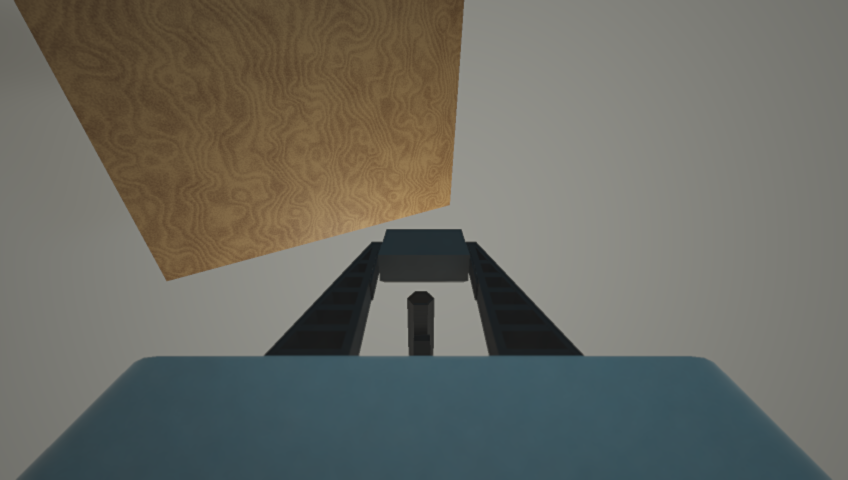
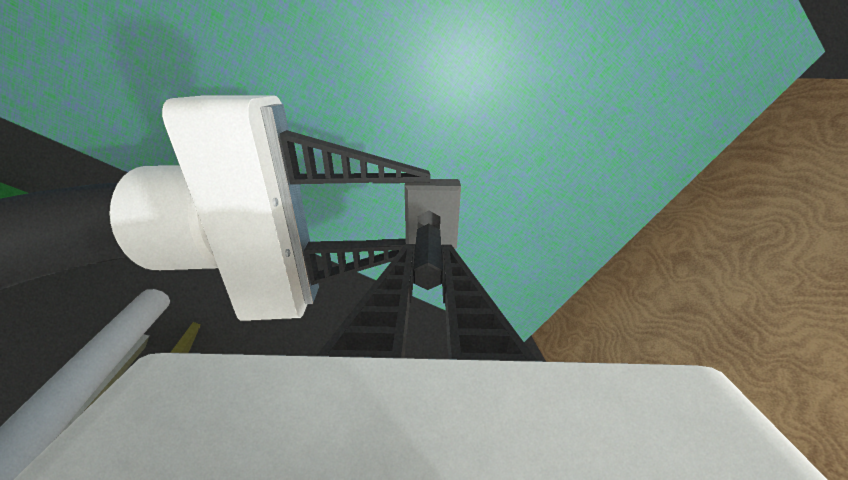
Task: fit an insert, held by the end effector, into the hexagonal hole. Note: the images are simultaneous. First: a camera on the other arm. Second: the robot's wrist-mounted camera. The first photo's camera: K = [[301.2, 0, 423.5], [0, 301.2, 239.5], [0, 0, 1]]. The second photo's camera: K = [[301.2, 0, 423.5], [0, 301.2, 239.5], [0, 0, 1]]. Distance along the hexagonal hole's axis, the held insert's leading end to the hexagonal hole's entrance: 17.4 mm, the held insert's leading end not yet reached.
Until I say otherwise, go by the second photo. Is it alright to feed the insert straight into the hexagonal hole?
Yes. It's lined up and straight, so guide it straight in.
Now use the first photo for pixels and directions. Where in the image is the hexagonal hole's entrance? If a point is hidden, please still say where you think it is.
[420, 270]
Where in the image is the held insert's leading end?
[420, 296]
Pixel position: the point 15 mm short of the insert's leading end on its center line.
[420, 318]
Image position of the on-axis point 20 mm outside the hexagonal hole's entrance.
[420, 300]
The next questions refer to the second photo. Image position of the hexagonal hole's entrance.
[428, 222]
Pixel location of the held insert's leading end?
[428, 234]
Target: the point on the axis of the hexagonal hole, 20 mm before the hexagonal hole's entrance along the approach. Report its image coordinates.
[428, 236]
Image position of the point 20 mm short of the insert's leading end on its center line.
[428, 251]
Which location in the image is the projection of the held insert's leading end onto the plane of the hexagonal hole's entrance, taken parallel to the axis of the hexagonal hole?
[428, 222]
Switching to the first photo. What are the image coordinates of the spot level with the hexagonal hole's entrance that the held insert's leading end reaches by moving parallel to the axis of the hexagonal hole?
[420, 270]
